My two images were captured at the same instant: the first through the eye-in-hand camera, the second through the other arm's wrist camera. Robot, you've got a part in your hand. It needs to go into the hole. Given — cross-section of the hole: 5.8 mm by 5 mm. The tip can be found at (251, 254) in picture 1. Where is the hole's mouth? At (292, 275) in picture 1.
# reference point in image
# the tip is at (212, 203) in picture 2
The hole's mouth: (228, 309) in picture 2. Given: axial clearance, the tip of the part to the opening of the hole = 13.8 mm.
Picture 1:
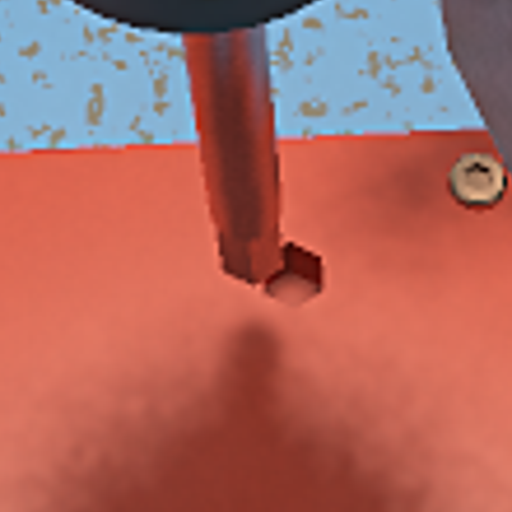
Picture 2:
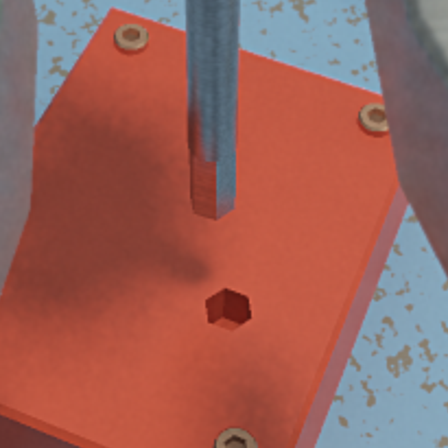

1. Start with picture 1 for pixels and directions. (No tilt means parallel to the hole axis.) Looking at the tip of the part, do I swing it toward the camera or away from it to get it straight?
Toward
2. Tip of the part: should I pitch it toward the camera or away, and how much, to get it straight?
Toward, 3°
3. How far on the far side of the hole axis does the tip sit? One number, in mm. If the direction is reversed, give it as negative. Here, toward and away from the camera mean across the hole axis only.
-3.9
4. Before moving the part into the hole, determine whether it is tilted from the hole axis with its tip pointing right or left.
right
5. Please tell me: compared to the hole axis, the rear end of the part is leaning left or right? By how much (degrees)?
2° left
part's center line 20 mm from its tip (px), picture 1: (238, 152)
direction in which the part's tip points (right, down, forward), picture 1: [0.07, 0.55, 0.83]
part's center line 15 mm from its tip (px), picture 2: (212, 110)
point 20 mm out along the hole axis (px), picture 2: (236, 203)
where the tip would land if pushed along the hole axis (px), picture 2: (208, 275)
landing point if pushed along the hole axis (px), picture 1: (254, 322)
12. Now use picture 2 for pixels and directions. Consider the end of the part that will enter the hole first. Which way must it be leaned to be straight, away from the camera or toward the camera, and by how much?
Away from the camera, 3°
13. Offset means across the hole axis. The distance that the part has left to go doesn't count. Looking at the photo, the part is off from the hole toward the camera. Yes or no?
No
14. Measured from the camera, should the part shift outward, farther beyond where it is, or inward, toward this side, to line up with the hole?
Inward
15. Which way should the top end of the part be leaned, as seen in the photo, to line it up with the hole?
Right
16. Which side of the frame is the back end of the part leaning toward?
Left
